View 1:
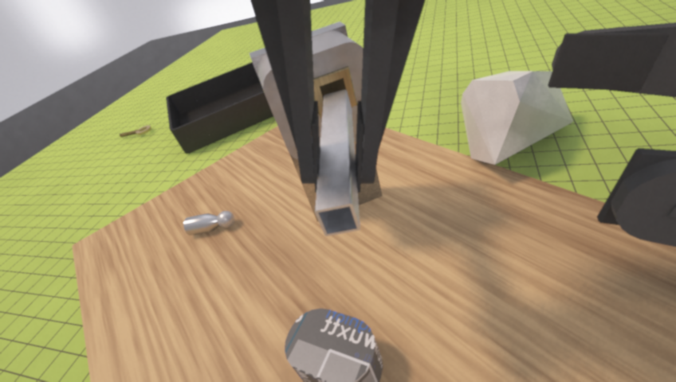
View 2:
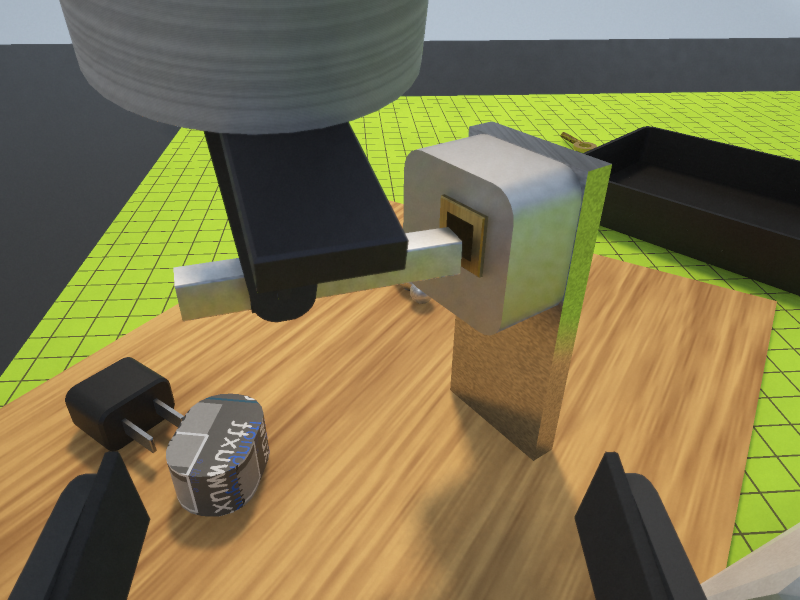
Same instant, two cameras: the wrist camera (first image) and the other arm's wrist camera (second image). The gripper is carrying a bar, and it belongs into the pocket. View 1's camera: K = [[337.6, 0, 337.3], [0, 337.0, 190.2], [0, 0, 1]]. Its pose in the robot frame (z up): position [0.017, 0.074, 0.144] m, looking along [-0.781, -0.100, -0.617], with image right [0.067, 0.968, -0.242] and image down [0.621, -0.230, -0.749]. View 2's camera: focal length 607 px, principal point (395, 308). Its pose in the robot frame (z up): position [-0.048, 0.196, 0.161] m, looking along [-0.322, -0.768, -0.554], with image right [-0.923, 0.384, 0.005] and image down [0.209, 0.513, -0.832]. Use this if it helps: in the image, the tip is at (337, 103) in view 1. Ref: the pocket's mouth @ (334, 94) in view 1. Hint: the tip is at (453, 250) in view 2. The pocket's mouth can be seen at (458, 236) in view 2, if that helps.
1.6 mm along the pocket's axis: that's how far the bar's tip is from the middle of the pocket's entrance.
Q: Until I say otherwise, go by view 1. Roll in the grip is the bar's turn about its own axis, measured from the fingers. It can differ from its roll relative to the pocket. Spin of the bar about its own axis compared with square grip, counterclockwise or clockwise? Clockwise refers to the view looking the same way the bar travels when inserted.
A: counterclockwise
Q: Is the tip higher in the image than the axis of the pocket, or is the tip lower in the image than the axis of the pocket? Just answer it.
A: lower
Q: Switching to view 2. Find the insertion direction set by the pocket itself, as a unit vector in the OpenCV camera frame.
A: [0.82, -0.32, 0.48]
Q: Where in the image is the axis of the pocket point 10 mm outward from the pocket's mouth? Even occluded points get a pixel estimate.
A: (429, 246)
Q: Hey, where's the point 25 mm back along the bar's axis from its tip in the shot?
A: (364, 264)
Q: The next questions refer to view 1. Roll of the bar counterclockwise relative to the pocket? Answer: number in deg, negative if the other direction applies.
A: 1
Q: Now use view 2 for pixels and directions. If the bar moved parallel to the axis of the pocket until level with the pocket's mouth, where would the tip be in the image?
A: (458, 248)
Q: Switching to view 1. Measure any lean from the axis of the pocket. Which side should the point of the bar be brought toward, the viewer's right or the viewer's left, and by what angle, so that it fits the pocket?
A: The viewer's left, 16°
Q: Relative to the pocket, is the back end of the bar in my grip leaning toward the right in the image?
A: No
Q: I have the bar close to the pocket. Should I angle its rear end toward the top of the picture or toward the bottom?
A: Top
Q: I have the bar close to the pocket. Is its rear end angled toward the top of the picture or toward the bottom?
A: Bottom
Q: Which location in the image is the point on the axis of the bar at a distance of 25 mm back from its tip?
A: (337, 132)
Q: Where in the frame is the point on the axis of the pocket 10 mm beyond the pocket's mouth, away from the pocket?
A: (341, 102)
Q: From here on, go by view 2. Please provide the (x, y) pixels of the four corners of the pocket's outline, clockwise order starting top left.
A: (447, 211), (473, 225), (470, 262), (445, 246)
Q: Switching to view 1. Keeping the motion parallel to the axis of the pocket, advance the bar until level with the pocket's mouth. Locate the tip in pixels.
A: (336, 101)
